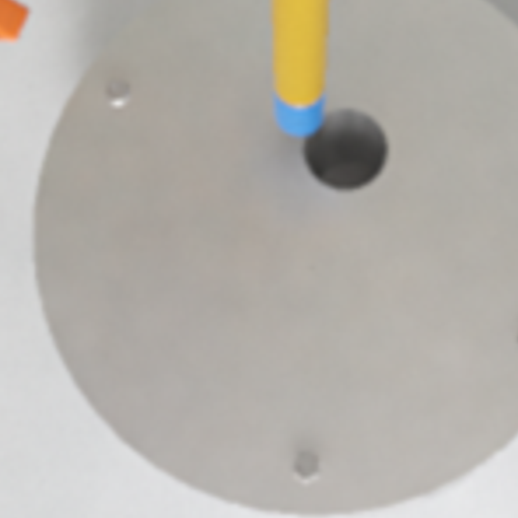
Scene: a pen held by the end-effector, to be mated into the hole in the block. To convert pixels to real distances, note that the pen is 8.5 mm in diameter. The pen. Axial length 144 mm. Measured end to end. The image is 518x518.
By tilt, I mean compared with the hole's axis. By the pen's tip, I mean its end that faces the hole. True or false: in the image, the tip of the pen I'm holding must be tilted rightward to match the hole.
True
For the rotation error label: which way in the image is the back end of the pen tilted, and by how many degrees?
Right, 4.3°
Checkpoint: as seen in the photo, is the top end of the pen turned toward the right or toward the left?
right
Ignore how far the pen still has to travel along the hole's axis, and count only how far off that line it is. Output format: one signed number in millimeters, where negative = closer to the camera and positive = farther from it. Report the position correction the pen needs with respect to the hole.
-5.7
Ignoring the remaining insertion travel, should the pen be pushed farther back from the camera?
No.
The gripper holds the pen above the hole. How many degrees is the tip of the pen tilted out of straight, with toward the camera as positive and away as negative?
+3.6°
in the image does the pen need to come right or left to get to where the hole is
right
